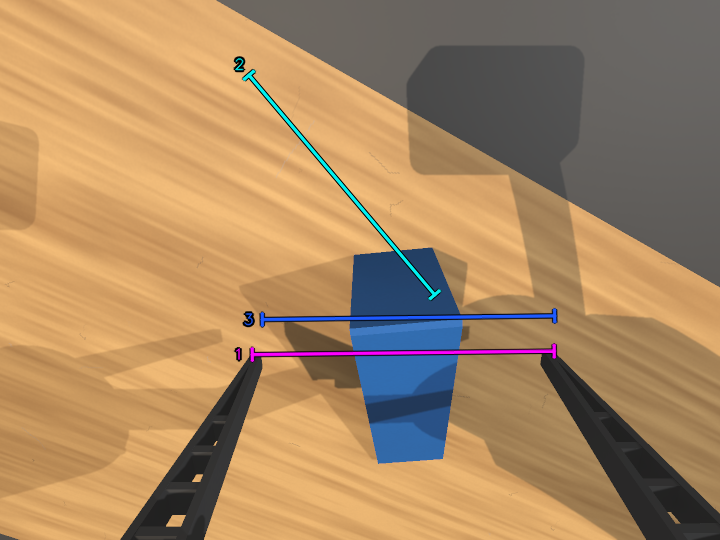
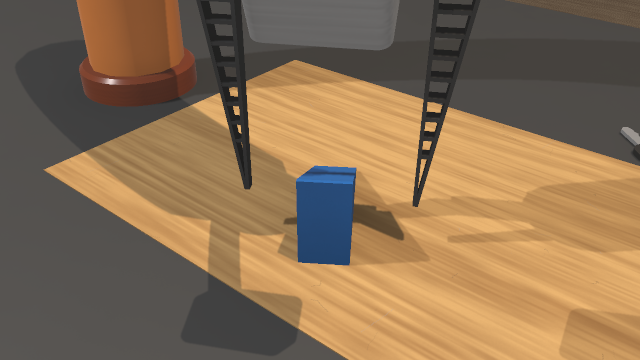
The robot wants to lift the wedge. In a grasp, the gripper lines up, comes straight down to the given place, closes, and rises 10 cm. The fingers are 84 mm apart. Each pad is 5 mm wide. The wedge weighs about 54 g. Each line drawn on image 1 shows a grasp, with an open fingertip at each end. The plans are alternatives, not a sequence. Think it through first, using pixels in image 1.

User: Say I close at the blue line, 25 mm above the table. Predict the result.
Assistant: Open fingertips: [262, 319] and [554, 315]
Way in: clear.
The fingers overlap it by 20 mm from their tips.
Width at the pads: 25 mm
Once gripped, the pads press on it head-on.
Weight: about 54 g
Center of mass: [403, 359], 20 mm horizontally from the middle of where it's gripped
The pads can hold that.
Answer: It's held firmly, and lifts cleanly.

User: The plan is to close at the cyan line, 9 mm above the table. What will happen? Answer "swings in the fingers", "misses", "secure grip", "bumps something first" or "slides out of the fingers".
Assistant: Open fingertips: [249, 75] and [434, 294]
Way in: a finger hits the wedge at [458, 351].
Answer: bumps something first
